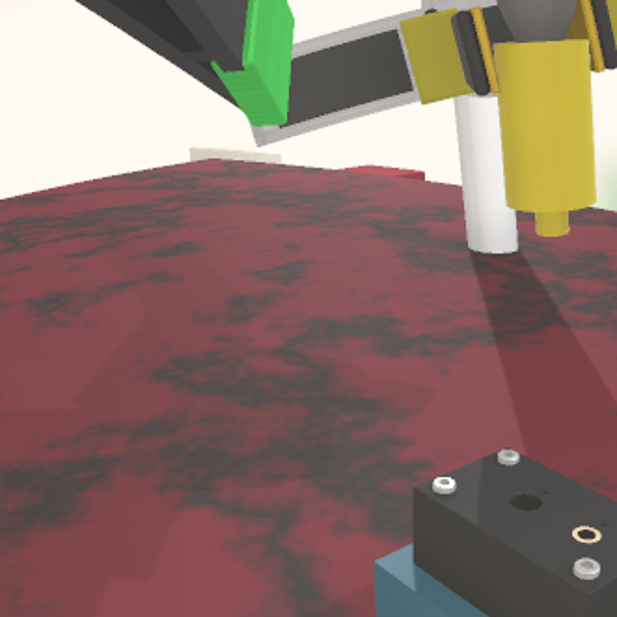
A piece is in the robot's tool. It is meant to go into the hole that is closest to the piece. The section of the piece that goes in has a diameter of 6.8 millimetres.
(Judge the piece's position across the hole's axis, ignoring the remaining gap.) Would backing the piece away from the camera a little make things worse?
No

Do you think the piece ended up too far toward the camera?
Yes

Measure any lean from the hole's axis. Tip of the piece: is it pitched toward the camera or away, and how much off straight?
Away, 3.7°

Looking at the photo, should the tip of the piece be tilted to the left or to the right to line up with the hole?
To the left.

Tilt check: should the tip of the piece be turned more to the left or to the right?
left

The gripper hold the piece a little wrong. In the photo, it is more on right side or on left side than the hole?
Right side
